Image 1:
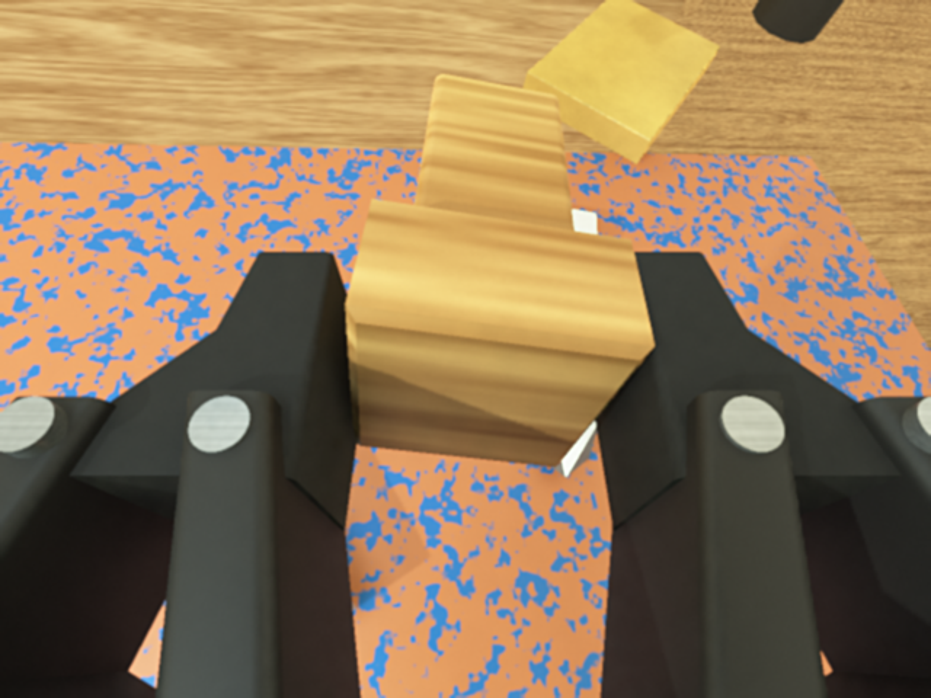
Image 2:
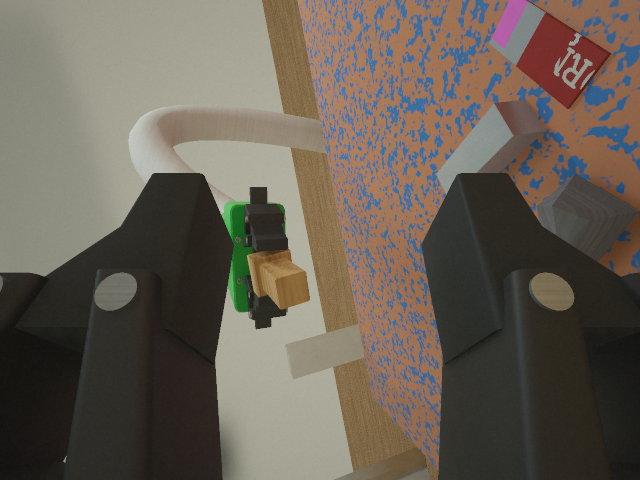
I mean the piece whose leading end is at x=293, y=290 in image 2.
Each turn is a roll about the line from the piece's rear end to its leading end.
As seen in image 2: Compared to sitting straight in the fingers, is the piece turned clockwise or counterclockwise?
Counterclockwise
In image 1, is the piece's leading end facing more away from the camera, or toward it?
Away
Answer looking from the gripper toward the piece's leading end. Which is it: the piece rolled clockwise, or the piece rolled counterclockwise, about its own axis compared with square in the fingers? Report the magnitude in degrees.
9.0 deg clockwise
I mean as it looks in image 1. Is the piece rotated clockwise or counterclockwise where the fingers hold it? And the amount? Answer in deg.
9.0 deg clockwise
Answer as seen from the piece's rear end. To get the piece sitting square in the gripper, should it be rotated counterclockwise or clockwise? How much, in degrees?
9.0 deg counterclockwise
